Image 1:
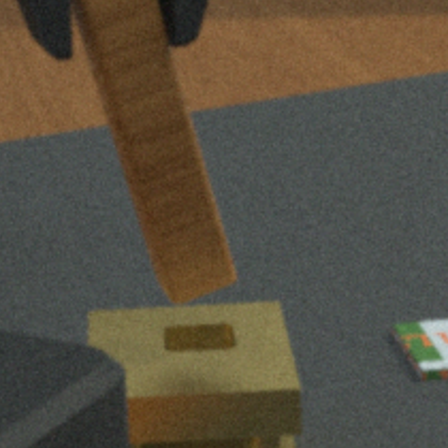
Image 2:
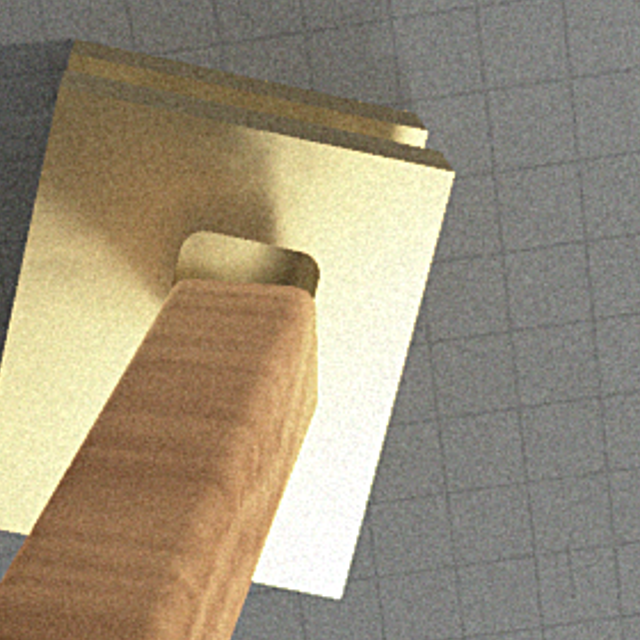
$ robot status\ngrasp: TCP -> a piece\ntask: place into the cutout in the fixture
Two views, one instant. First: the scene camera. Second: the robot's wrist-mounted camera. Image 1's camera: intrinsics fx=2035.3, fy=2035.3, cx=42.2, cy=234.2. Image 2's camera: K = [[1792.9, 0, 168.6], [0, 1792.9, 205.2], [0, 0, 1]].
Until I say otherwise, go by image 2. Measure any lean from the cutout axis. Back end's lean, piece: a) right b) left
b

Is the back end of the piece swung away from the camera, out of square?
Yes

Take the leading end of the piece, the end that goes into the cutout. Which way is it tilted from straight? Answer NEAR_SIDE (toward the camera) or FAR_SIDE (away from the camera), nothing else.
NEAR_SIDE

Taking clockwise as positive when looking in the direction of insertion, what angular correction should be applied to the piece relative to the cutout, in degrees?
14°

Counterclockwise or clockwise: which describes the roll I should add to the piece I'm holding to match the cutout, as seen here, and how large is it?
Clockwise, 14°.
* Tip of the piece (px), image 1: [196, 277]
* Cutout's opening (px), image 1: [199, 337]
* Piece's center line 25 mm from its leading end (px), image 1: [157, 149]
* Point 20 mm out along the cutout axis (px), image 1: [194, 223]
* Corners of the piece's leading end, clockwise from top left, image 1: [153, 274], [217, 249], [240, 280], [174, 307]
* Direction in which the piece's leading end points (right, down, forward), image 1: [0.28, 0.82, 0.49]
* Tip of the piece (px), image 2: [244, 349]
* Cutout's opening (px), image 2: [239, 308]
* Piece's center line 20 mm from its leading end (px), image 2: [178, 487]
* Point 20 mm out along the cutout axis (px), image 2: [249, 393]
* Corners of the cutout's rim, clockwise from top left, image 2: [185, 226], [325, 256], [291, 388], [155, 359]
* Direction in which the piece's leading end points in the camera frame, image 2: [0.26, -0.40, 0.88]
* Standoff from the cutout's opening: 11 mm
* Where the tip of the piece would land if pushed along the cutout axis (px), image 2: [239, 307]
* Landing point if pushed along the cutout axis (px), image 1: [199, 337]

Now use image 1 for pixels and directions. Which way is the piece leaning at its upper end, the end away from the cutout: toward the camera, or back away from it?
Toward the camera
